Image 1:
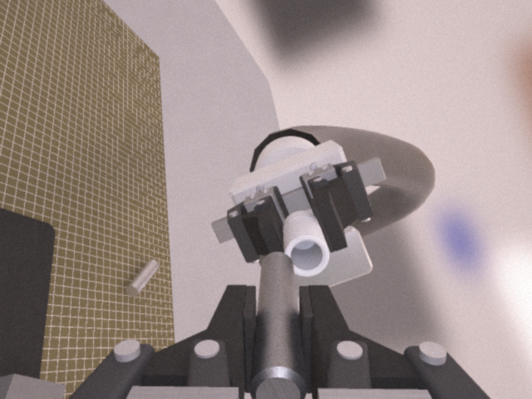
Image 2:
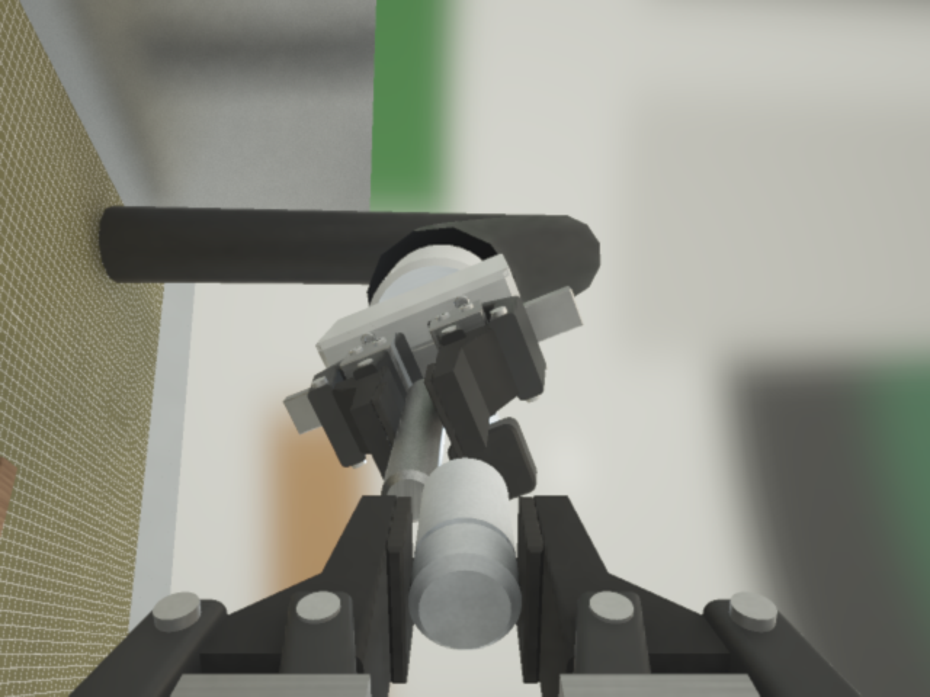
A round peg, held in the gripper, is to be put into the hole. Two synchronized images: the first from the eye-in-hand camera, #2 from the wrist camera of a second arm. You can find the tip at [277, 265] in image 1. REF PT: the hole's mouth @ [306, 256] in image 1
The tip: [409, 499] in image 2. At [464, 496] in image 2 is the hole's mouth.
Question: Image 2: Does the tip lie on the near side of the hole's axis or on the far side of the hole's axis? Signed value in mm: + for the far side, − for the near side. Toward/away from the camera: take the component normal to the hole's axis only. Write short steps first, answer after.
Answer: Tip at [409, 499], hole at [464, 496]
Gap along the axis ≈ 1.9 mm
Pushed straight in, it lands at [408, 504]
Its miss has a component of 12.7 px to the far side
Scale that way ≈ 4.68 px/mm
Offset = 12.7 / 4.68 = 2.7 mm
So: 2.7
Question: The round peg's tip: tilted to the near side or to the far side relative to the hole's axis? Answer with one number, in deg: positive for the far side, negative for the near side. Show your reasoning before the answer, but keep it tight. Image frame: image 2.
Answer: Tip at [409, 499]
50 mm back along its center line: [424, 409]
If it were straight, that would be at [424, 409]
The difference has a component of 0.0 px to the near side
At about 3.44 px/mm, that's 0.0 / 3.44 = 0.0 mm
Its rear end leans asin(0.0 / 50) = 0° that way
So: 0
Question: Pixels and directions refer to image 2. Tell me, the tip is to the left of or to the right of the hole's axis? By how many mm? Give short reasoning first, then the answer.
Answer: Tip at [409, 499], hole at [464, 496]
Gap along the axis ≈ 1.9 mm
Pushed straight in, it lands at [408, 504]
Its miss has a component of 55.6 px left
Scale that way ≈ 5.19 px/mm
Offset = 55.6 / 5.19 = 10.7 mm
So: Left, 10.7 mm
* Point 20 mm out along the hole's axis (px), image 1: [312, 283]
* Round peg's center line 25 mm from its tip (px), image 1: [277, 301]
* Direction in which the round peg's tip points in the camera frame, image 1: [0.03, -0.26, 0.97]
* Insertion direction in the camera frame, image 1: [0.03, -0.26, 0.97]
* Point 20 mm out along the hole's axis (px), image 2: [464, 452]
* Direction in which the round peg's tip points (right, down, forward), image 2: [0.00, 0.26, -0.97]
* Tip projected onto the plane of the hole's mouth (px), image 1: [277, 262]
